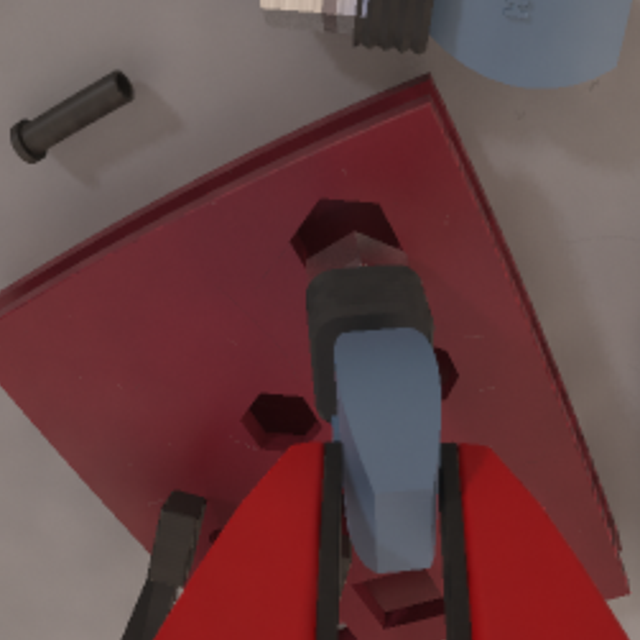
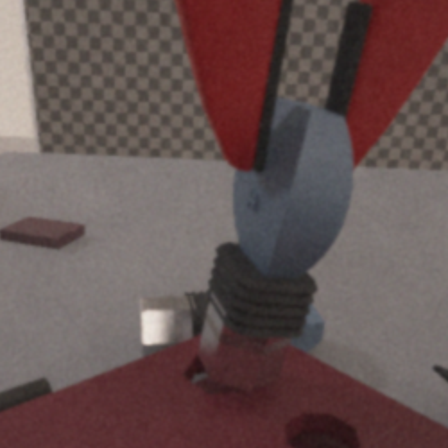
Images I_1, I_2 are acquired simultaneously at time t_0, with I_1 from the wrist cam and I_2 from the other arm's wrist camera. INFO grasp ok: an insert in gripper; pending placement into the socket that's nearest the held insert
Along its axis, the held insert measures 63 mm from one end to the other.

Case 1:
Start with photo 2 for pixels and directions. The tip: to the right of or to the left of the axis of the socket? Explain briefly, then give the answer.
Tip at (237, 368), socket at (222, 372)
Gap along the axis ≈ 4.0 mm
Pushed straight in, it lands at (236, 381)
Its miss has a component of 13.9 px to the right
Scale that way ≈ 3.9 px/mm
Offset = 13.9 / 3.9 = 3.6 mm
So: right

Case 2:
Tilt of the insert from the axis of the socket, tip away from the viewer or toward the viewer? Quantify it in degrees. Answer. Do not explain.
toward, 1°

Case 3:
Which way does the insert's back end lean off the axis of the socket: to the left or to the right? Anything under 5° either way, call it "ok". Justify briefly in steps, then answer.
Tip at (237, 368)
50 mm back along its center line: (292, 169)
If it were straight, that would be at (250, 164)
The difference has a component of 42.4 px to the right
At about 4.82 px/mm, that's 42.4 / 4.82 = 8.8 mm
Its back end leans asin(8.8 / 50) = 10° that way, so its tip points to the left
So: right

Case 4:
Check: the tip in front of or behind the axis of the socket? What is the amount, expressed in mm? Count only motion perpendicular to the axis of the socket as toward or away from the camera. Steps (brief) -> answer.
Photo 2: tip at (237, 368), socket at (222, 372)
Photo 1: tip at (356, 278), socket at (346, 245)
Let g be the gap along the axis, d the offset away from photo 2's camera, and s the offset to the right in photo 2
s ≈ 3.6 mm
In photo 2 it looks 1.2 mm out along the axis: 0.84 g + 0.54 d - 0.01 s = 1.2
In photo 1 it looks 5.6 mm out along the axis: 0.45 g - 0.88 d + 0.12 s = 5.6
Solving: g = 3.9 mm, d = -3.9 mm
So: in front, 3.9 mm
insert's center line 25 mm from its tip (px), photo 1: (371, 357)
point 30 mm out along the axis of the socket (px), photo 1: (329, 330)
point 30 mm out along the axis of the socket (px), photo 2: (228, 264)
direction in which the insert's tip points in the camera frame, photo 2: [-0.21, 0.87, 0.45]
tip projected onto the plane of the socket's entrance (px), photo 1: (358, 268)

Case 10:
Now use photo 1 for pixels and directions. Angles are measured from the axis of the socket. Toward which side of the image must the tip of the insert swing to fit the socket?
Right
